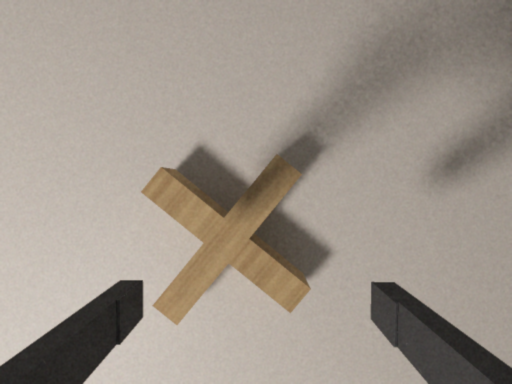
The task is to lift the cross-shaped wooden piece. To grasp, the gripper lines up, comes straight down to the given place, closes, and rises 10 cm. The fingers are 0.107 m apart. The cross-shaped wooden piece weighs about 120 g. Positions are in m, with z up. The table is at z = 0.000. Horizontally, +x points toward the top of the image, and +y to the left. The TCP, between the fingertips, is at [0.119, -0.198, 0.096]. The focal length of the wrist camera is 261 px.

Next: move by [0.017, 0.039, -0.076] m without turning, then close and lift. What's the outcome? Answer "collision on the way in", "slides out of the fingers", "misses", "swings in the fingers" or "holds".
holds
